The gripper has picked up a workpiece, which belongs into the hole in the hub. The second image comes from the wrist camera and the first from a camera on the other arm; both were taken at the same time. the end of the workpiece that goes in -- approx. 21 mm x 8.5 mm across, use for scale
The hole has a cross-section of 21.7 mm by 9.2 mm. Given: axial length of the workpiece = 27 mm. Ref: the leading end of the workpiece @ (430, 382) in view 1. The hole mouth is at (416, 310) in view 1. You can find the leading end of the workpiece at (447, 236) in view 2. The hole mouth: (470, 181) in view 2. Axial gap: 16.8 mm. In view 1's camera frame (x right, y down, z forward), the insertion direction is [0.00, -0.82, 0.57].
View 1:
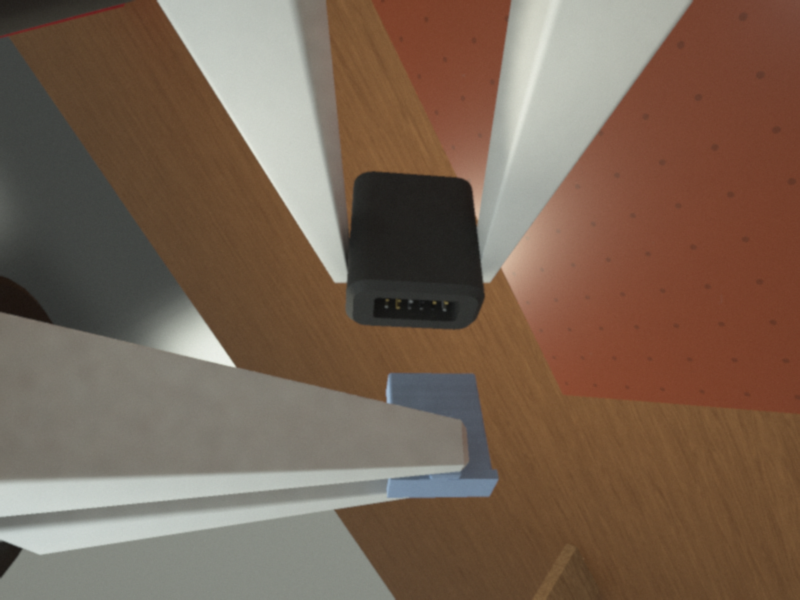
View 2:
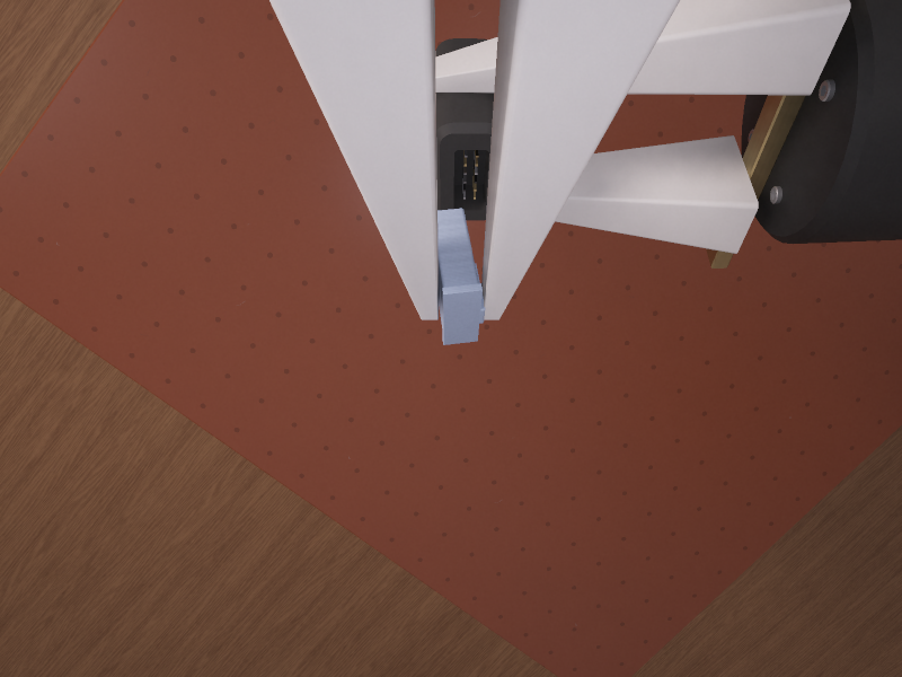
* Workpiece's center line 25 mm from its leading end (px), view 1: (441, 481)
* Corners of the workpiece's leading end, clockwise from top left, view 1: (388, 372), (475, 372), (469, 392), (386, 391)
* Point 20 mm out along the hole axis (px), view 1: (418, 382)
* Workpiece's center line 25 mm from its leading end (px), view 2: (460, 314)
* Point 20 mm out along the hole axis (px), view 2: (472, 235)
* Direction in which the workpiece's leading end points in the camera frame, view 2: [-0.14, -0.85, 0.51]
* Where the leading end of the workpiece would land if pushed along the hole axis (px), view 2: (447, 192)
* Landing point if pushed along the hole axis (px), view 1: (427, 324)
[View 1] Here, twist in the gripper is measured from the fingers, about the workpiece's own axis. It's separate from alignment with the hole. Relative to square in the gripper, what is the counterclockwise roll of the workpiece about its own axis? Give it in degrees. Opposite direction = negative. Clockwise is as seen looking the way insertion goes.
-0.1
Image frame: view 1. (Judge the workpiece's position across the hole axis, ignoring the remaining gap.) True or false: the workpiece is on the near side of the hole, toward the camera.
False
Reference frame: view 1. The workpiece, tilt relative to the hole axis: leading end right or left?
Left
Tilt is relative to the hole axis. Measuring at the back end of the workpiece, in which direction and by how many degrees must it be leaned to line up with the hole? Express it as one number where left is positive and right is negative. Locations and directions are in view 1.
+3.3°
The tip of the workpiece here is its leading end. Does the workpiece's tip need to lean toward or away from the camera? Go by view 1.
It needs to lean toward the camera.
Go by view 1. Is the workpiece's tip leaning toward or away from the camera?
It's leaning away from the camera.
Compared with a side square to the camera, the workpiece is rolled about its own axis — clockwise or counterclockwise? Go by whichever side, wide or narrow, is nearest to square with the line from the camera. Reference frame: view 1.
Clockwise
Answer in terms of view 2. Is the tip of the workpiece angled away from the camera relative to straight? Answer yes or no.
no
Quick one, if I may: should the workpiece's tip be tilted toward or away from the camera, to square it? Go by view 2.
Away
